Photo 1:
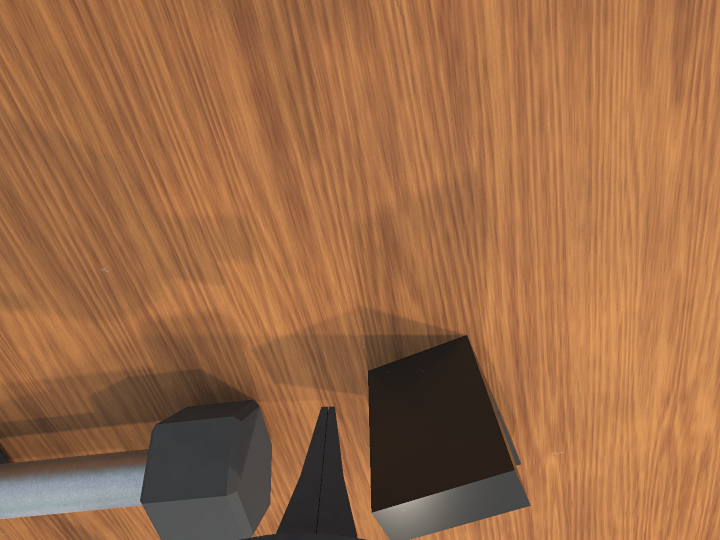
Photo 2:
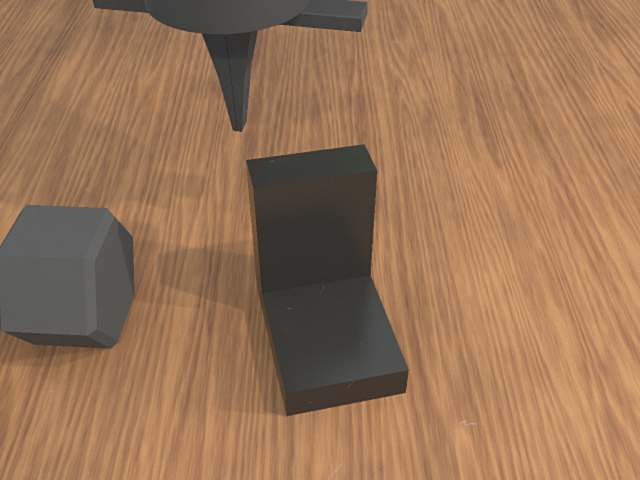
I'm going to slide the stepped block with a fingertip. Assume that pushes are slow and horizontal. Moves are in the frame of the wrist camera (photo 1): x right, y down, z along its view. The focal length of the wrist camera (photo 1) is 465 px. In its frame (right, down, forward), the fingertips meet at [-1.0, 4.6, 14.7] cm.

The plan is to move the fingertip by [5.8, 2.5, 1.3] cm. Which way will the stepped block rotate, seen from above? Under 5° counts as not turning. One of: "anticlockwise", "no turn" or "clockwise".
clockwise
